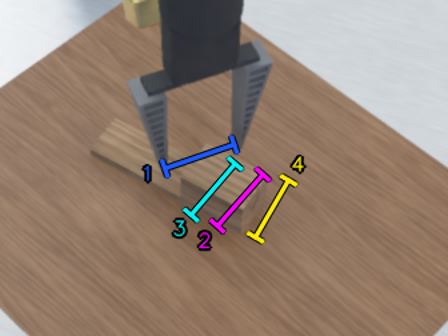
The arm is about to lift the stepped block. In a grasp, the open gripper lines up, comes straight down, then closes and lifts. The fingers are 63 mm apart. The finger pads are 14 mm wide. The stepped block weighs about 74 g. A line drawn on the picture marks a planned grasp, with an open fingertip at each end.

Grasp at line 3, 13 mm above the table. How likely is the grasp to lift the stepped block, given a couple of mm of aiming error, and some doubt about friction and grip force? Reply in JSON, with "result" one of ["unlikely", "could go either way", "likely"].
{"result": "likely"}
